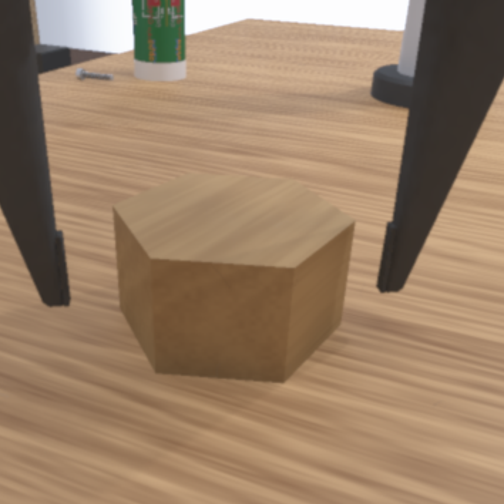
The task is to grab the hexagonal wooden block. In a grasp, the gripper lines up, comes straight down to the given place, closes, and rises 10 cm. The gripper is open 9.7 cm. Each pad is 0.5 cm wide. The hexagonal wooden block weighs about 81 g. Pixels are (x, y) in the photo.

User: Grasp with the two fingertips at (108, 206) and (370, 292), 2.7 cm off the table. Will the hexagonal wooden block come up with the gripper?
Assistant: Yes.
